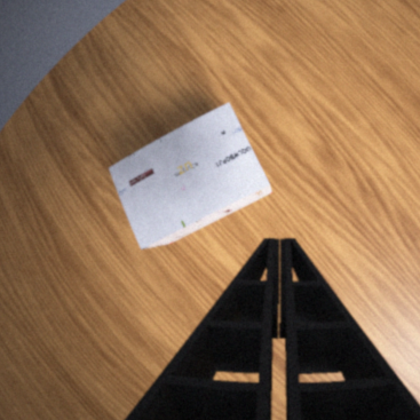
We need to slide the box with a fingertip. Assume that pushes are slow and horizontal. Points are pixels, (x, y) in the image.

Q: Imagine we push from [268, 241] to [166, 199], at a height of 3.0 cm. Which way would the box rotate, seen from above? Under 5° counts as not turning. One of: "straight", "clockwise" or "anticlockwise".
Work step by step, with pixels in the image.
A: In the image, it goes mostly left.
The center of mass is at [194, 181].
The push's line passes below the center of mass.
Pushing left, below the center of mass, turns it clockwise.
Answer: clockwise
